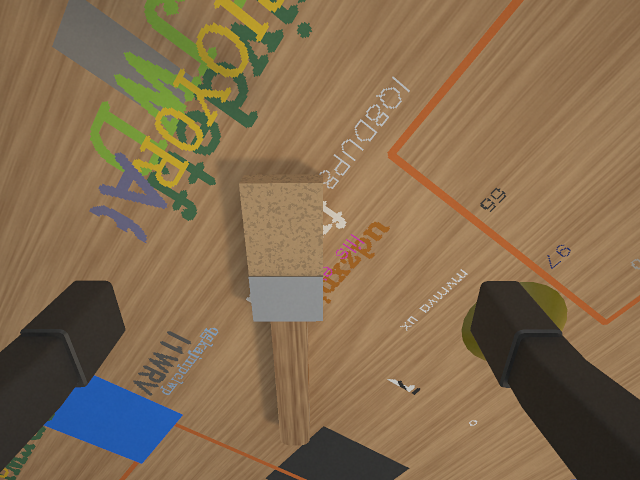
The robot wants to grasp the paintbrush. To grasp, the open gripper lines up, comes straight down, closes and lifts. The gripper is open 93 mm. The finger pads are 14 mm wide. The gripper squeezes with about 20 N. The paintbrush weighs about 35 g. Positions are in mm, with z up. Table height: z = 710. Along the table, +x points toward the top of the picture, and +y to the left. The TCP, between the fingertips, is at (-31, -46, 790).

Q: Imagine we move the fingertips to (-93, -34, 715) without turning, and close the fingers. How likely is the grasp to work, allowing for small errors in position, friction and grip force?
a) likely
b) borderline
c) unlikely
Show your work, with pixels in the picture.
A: Open fingertips: (197, 316) and (376, 316)
Their height above the table: 5 mm
Way in: clear.
The fingers overlap it by 8 mm from their tips.
Width at the pads: 34 mm
Once gripped, the pads press on it head-on.
Weight: about 35 g
Center of mass: (289, 315), 1 mm horizontally from the middle of where it's gripped
The pads can hold that.
Answer: a

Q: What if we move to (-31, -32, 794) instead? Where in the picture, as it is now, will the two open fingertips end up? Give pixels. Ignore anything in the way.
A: (56, 318) and (428, 318)

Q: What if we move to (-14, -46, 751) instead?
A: (163, 194) and (441, 194)

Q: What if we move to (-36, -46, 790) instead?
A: (124, 321) and (471, 321)

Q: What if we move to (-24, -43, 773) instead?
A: (133, 254) and (448, 254)

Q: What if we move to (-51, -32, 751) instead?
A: (147, 286) and (391, 286)

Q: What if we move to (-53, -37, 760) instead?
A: (149, 305) and (407, 306)

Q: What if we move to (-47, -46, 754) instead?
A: (177, 282) and (430, 282)

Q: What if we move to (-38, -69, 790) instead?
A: (212, 327) and (556, 327)
